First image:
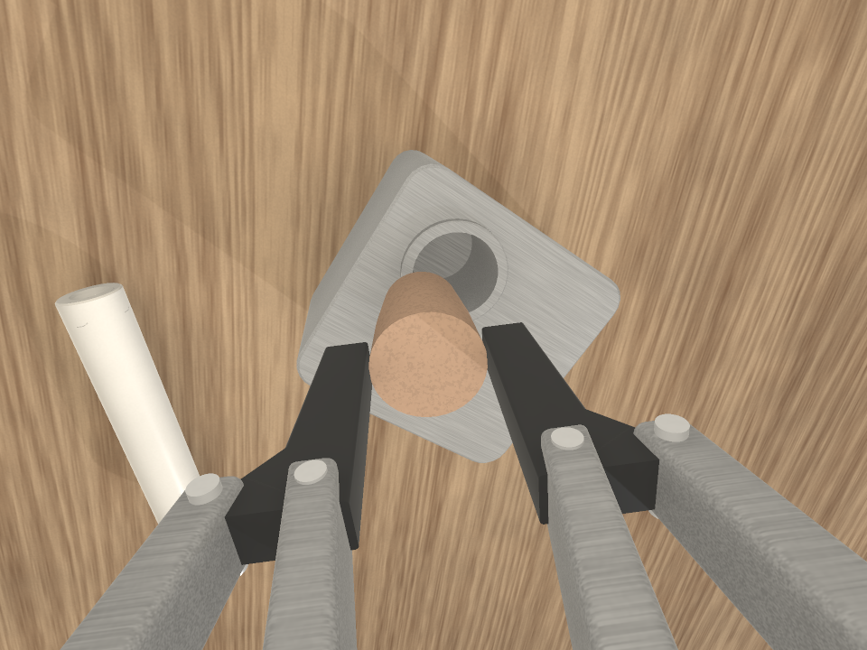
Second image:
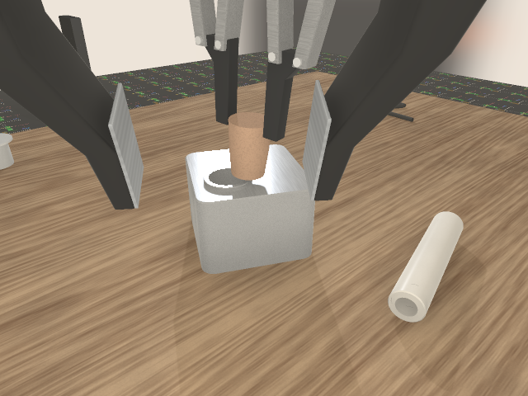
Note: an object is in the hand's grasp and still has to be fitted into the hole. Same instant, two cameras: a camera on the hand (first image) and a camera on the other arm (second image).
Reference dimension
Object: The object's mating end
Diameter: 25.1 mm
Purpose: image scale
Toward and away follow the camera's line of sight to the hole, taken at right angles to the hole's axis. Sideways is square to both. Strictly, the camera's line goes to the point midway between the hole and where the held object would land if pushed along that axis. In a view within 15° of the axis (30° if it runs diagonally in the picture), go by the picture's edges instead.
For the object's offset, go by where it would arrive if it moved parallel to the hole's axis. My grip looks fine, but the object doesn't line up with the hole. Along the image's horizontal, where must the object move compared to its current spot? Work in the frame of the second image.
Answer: To the left of it.
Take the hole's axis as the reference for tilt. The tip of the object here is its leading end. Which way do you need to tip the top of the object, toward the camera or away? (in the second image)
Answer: away
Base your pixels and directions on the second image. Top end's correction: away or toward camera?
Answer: away
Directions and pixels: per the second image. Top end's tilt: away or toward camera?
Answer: toward
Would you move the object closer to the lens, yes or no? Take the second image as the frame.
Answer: No
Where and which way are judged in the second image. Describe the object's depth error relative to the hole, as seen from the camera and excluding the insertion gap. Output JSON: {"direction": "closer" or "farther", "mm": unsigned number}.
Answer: {"direction": "closer", "mm": 2}
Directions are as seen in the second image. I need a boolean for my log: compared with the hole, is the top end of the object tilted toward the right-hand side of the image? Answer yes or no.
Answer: yes
